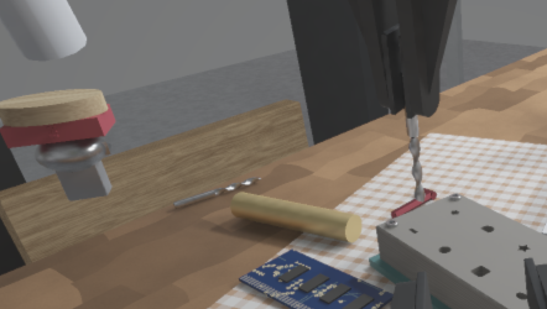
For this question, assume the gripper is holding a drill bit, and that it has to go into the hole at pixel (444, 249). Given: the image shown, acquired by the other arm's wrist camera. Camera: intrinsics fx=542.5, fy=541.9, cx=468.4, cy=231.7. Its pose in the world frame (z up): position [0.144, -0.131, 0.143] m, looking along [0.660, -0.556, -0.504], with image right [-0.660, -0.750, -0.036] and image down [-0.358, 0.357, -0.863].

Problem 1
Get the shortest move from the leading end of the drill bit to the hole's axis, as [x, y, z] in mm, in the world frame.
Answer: [0.0, -10.3, 0.0]
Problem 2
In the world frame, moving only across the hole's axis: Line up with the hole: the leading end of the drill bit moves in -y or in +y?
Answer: -y
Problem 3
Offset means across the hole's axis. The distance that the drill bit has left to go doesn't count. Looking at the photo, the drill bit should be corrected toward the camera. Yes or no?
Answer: No
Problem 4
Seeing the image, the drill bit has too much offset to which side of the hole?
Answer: The left
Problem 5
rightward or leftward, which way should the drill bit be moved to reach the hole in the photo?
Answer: rightward
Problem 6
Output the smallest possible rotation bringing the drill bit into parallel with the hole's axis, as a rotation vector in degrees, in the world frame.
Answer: [7, 9, 0]
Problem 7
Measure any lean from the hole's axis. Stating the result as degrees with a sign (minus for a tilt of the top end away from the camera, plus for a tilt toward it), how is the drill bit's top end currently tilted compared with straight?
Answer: +12°
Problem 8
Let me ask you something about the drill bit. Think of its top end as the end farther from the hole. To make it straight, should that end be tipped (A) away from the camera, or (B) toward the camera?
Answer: A
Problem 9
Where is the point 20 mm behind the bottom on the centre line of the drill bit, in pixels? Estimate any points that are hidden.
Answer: (415, 155)
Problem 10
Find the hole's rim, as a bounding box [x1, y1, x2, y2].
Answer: [438, 246, 451, 253]
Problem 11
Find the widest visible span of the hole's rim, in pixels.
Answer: 13 px
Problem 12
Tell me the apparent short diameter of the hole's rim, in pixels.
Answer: 7 px
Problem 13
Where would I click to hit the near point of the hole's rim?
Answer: (445, 253)
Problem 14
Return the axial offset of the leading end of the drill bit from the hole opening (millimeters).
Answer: 27.3 mm
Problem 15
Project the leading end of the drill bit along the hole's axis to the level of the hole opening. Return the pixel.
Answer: (425, 259)
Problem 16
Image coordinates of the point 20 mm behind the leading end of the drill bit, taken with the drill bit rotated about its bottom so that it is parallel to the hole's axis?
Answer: (415, 150)
